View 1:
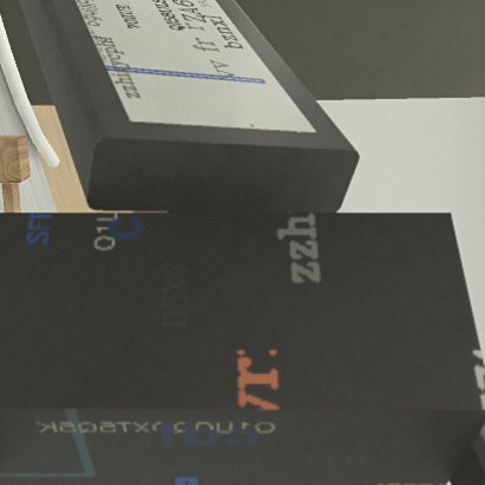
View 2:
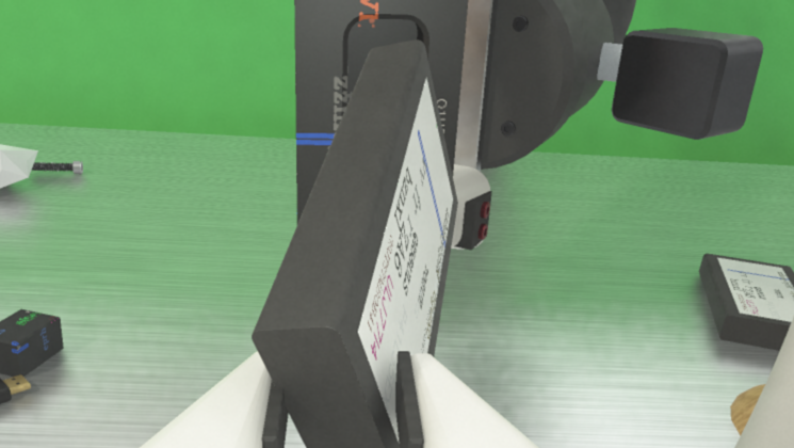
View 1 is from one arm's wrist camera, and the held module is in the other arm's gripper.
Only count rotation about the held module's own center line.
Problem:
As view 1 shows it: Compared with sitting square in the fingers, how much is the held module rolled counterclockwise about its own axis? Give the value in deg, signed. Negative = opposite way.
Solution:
-17.0
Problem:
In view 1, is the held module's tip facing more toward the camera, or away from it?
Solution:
toward
